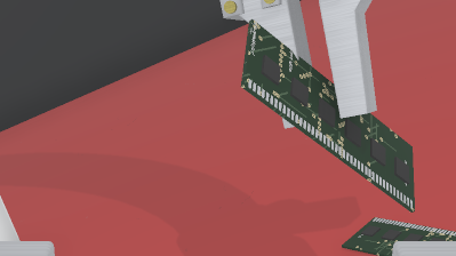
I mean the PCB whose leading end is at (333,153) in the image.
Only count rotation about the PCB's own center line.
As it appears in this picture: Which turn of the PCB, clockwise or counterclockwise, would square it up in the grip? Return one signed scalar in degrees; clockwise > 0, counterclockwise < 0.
24
